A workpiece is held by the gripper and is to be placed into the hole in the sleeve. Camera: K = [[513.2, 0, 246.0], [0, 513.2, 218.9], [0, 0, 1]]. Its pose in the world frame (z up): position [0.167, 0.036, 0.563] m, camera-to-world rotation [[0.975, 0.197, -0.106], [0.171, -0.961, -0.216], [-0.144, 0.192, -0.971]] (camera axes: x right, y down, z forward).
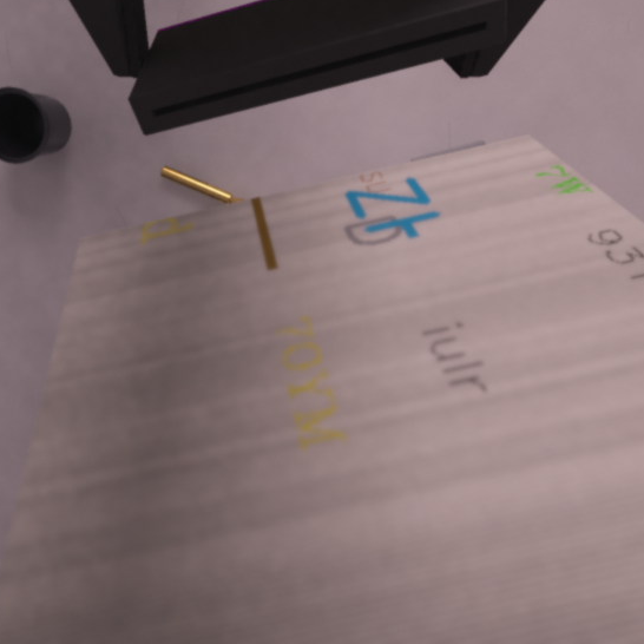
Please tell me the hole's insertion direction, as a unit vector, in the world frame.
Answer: [-0.21, 0.40, -0.89]
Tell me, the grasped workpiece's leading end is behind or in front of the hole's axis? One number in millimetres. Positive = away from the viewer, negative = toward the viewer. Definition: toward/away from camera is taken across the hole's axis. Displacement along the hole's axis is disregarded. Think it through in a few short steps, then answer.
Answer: Tip at (303, 189), hole at (311, 71)
Gap along the axis ≈ 29.3 mm
Pushed straight in, it lands at (286, 90)
Its miss has a component of 11.7 px away from the viewer
Scale that way ≈ 5.85 px/mm
Offset = 11.7 / 5.85 = 2.0 mm
So: 2.0
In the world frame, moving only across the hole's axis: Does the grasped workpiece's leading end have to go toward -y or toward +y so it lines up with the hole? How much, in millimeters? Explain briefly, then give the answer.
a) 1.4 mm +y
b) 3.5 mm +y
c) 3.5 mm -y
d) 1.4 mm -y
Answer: Move to the right ≈ 4.5 mm, along [0.91, 0.41, -0.03]
Move away from the viewer ≈ -2.0 mm, along [0.35, -0.82, -0.45]
y: 4.5 × 0.41 + -2.0 × -0.82 = 3.5 mm
So: b
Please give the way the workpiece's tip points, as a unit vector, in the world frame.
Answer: [-0.31, 0.35, -0.88]
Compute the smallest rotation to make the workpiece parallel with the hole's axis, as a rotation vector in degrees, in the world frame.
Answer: [2, -5, -3]
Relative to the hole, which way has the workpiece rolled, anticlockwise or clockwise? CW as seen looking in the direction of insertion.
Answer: clockwise
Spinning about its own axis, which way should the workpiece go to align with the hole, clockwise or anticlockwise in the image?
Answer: It should go anticlockwise.
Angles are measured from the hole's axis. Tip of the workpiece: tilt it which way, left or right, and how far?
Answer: 7° to the right
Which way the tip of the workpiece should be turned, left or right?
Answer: It should be turned to the right.
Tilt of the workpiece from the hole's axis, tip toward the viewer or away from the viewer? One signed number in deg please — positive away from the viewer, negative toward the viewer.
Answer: 0
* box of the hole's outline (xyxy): [157, 23, 479, 115]
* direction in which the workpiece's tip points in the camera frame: [-0.12, -0.57, 0.81]
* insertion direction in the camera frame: [-0.01, -0.60, 0.80]
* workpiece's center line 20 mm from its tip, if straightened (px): (324, 315)
